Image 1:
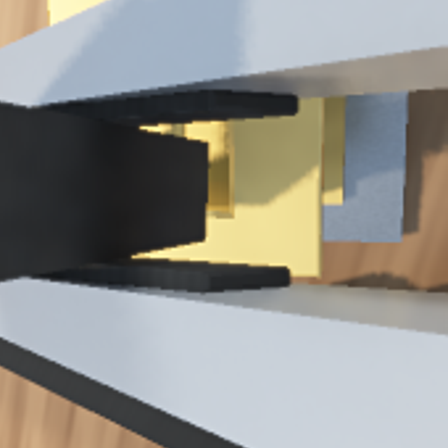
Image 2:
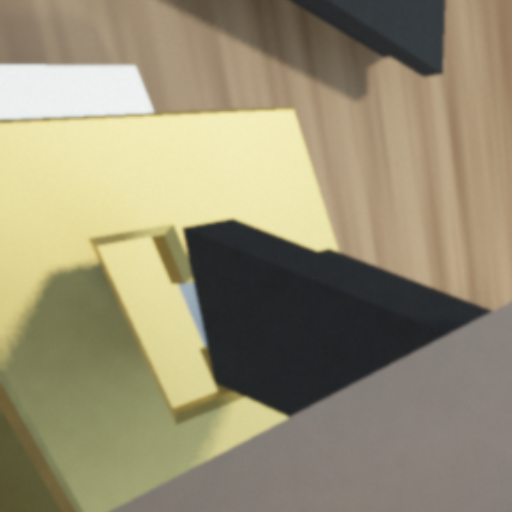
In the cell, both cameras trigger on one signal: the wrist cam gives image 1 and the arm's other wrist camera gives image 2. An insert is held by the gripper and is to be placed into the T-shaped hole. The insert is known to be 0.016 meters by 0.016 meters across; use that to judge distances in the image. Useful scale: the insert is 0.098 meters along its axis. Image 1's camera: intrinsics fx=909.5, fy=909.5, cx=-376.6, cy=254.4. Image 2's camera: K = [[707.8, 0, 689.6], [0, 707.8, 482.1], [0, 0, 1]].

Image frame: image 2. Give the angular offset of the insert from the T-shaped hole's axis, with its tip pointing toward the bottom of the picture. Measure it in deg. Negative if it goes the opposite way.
-18
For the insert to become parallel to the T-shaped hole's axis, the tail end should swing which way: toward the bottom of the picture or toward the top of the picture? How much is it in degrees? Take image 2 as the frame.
up, 18 degrees
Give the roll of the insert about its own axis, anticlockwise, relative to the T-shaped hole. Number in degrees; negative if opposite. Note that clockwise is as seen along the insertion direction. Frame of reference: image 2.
0
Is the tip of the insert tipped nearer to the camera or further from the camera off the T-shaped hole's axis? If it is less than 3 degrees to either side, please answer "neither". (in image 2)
nearer
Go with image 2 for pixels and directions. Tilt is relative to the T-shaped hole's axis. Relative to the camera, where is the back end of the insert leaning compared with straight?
Away from the camera
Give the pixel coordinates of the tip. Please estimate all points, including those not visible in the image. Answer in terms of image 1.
[153, 192]
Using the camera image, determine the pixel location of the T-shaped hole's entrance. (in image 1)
[168, 165]
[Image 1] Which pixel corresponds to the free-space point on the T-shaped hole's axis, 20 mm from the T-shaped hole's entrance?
[138, 202]
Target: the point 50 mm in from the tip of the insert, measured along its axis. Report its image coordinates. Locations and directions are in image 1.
[56, 192]
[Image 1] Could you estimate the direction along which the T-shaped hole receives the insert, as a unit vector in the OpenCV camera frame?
[0.64, -0.36, 0.68]
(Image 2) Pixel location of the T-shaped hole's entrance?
[223, 312]
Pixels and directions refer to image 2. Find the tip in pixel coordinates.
[264, 287]
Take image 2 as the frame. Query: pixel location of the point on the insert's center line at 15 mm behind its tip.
[376, 333]
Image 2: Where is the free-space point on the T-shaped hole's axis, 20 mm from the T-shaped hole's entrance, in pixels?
[351, 313]
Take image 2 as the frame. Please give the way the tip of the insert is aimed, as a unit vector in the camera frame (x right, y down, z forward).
[-0.90, -0.38, 0.24]
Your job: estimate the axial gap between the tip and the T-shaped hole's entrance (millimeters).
7.3 mm
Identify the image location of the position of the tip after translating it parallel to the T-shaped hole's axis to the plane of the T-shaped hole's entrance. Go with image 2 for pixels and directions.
[220, 287]
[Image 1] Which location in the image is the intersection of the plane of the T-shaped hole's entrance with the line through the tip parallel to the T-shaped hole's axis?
[163, 178]
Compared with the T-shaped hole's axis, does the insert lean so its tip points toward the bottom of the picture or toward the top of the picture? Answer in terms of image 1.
down
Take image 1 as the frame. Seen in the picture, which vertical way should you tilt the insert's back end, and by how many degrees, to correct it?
Down, 18°
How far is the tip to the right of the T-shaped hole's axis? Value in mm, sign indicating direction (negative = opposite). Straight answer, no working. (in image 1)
-0.1
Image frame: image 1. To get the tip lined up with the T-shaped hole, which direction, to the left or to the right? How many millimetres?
right, 0.1 mm
